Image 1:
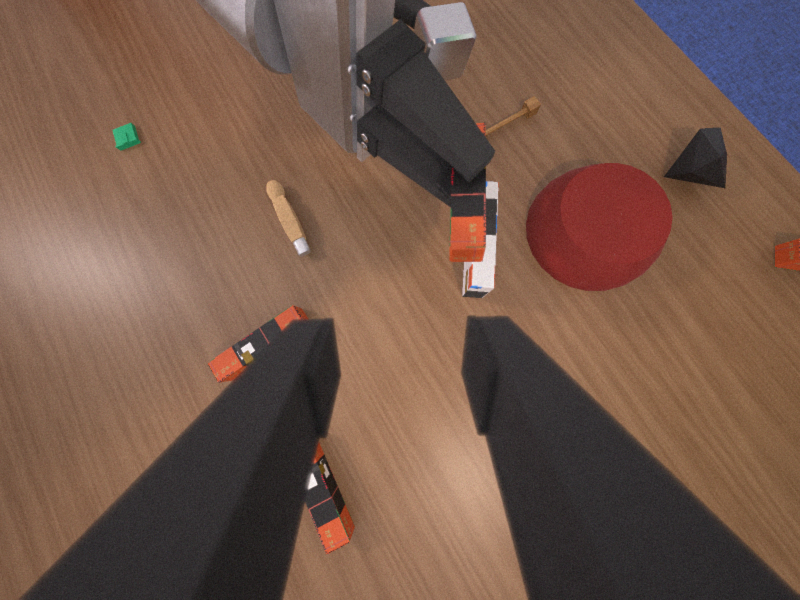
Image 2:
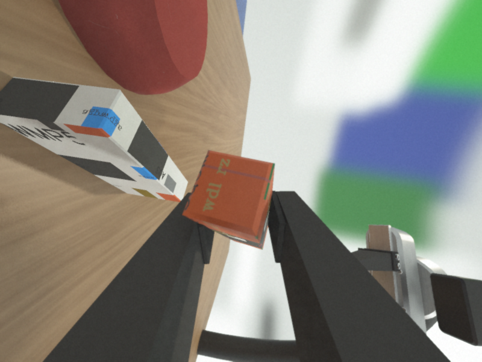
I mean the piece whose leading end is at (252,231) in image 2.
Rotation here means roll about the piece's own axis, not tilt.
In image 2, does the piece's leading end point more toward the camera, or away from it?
Away

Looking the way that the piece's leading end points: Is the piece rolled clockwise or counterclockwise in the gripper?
Clockwise

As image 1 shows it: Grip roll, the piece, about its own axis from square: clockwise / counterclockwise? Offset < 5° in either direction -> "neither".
Counterclockwise

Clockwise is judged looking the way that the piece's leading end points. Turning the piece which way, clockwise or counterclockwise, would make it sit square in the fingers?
Counterclockwise

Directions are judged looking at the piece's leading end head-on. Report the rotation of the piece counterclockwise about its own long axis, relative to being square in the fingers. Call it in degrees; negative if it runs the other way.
17
